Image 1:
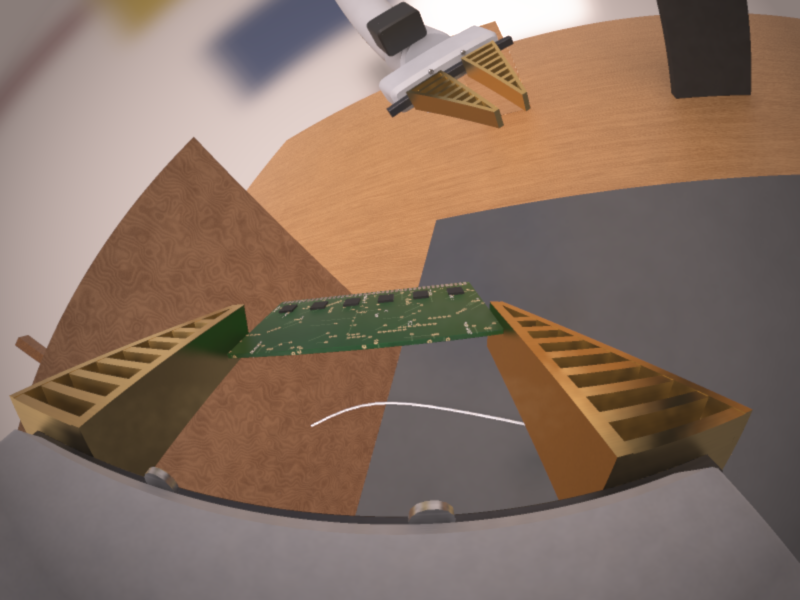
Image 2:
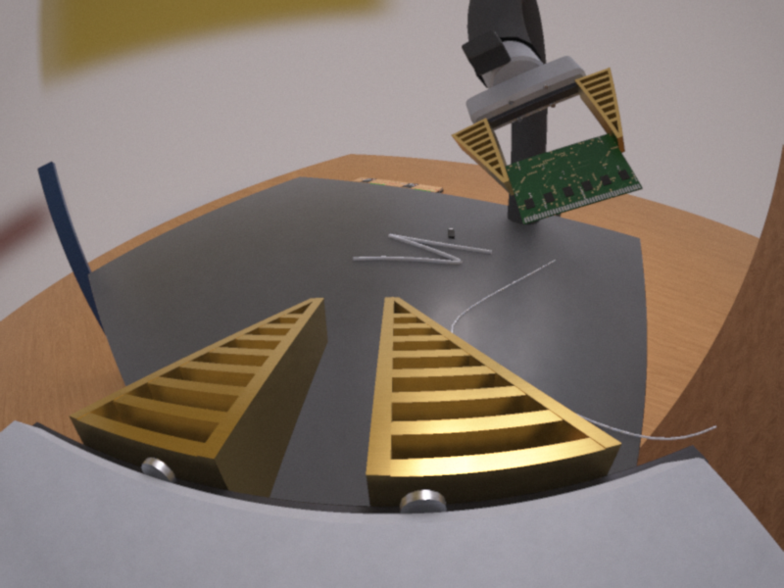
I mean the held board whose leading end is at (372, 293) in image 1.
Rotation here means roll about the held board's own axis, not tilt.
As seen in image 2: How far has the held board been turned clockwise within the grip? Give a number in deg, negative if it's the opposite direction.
6
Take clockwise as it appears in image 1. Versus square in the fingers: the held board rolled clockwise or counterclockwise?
Counterclockwise
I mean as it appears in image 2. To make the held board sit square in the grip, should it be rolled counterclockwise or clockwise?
Counterclockwise
